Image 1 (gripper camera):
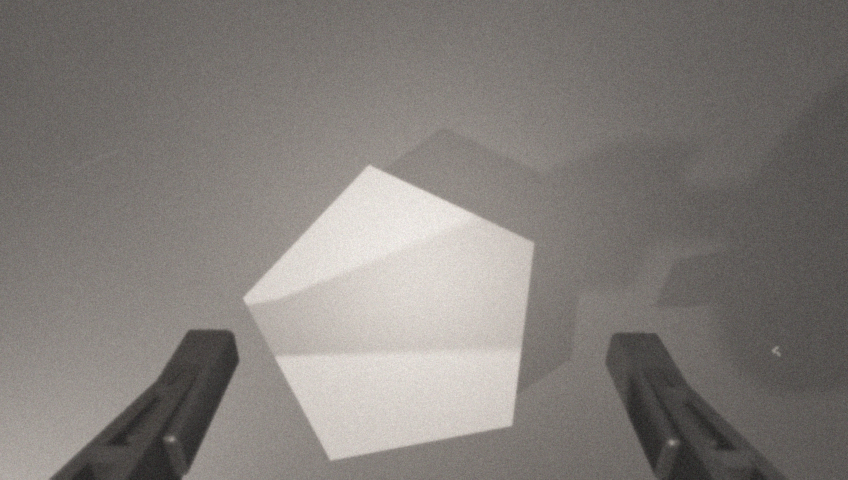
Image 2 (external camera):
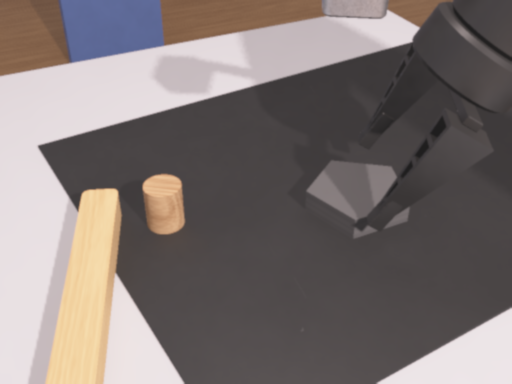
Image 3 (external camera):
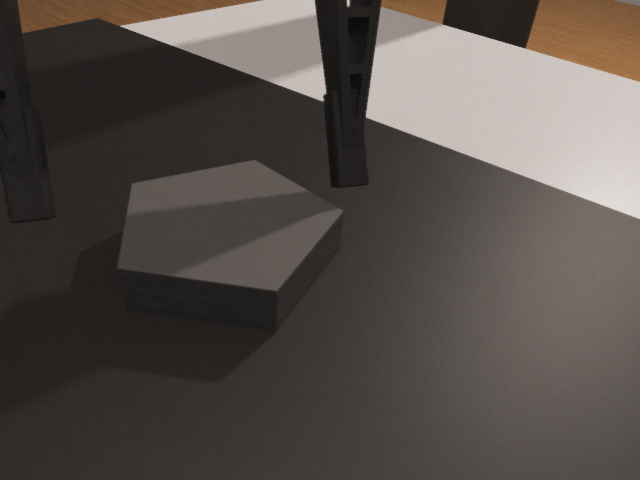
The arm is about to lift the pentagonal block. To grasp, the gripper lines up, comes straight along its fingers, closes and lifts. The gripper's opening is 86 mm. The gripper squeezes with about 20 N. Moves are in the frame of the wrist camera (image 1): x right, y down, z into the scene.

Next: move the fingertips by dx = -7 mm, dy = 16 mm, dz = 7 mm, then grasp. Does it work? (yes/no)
yes

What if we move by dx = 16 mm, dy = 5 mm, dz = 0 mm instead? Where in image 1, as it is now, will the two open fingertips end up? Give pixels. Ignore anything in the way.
(306, 366) and (676, 369)
